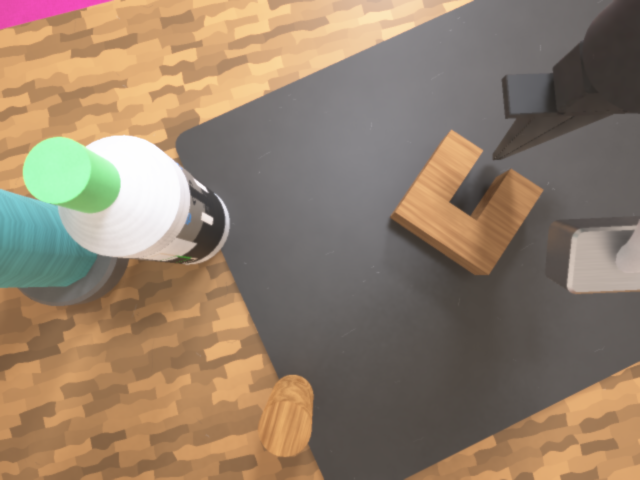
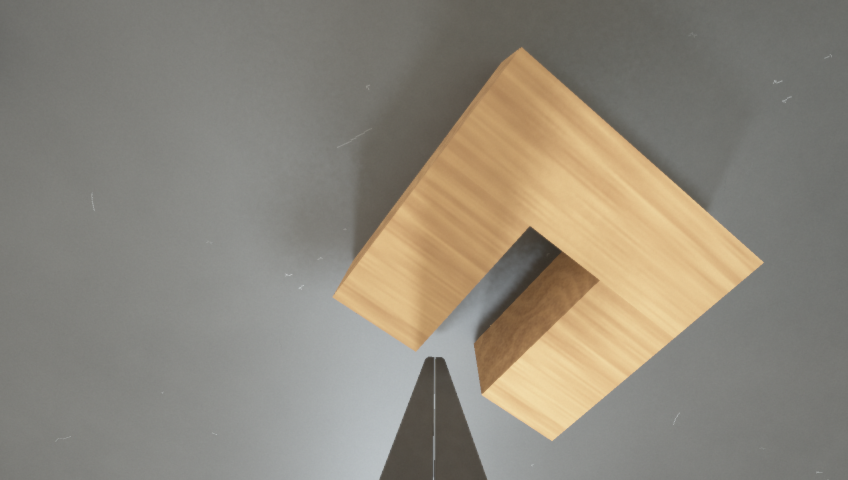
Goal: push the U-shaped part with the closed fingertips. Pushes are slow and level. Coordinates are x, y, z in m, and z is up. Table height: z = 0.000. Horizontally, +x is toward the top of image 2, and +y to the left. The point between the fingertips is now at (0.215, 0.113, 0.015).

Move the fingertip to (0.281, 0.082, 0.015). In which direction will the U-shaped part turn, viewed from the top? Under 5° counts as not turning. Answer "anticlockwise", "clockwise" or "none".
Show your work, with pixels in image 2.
The push goes from (434, 361) to (548, 163).
In image 2, it goes mostly up.
The center of mass is at (535, 253).
The push's line passes left of the center of mass.
Pushing up, left of the center of mass, turns it clockwise.
Answer: clockwise

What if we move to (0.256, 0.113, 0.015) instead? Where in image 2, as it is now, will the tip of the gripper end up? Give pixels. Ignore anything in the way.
(436, 249)

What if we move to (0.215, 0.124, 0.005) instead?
(403, 343)

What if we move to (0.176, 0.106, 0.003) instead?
(450, 424)
